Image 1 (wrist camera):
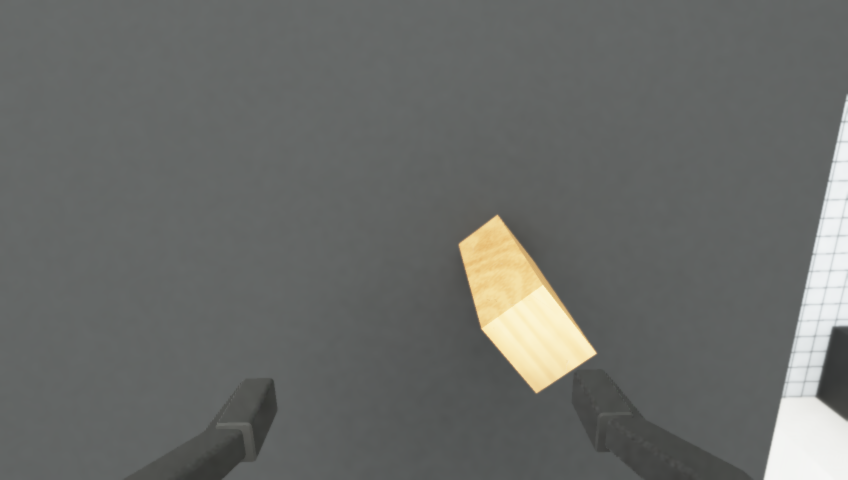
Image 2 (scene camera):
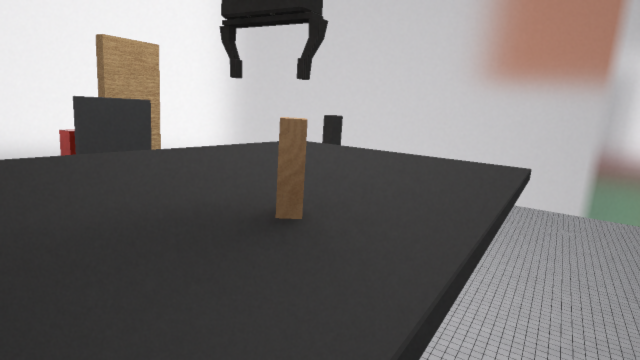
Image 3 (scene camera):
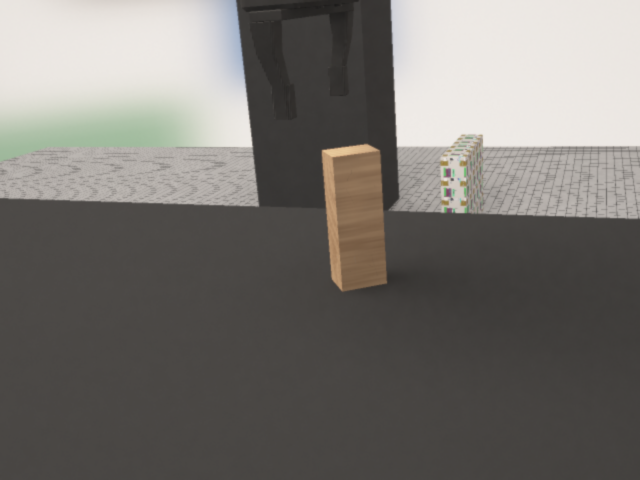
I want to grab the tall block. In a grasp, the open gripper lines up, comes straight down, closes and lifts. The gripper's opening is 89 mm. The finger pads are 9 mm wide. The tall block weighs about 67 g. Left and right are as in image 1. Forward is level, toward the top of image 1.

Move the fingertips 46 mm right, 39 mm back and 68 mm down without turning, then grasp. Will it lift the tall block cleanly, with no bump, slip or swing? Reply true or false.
false

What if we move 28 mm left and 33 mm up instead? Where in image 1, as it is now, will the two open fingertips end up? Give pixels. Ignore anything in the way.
(116, 479) and (494, 468)

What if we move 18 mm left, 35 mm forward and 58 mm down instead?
(264, 230) and (490, 225)

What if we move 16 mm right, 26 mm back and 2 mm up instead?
(334, 469) and (618, 461)

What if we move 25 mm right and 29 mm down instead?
(369, 346) and (617, 339)
